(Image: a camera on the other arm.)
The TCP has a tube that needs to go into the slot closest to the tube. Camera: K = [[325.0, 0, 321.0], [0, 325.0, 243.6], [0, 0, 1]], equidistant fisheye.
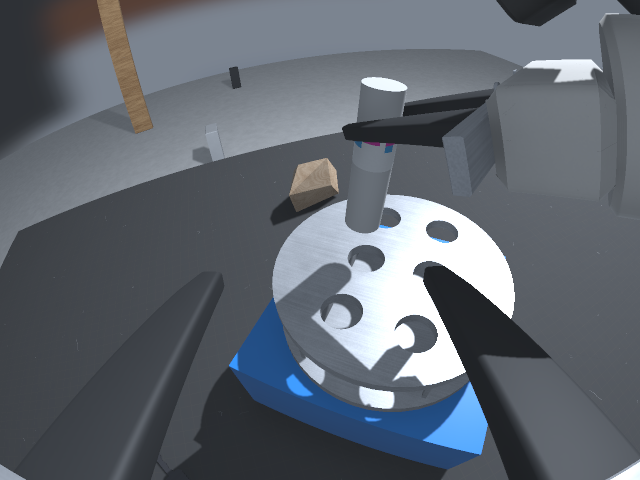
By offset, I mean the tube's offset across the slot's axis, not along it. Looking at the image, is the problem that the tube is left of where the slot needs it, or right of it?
It's left of it.
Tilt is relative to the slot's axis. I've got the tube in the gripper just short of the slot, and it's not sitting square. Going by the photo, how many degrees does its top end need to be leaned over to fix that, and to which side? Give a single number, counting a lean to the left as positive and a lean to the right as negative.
7°
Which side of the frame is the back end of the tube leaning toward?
Right
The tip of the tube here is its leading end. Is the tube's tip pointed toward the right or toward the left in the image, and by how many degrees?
Toward the left, 7°
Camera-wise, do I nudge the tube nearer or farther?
nearer
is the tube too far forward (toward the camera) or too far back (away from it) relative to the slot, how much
too far back, 2.5 mm
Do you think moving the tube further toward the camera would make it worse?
No
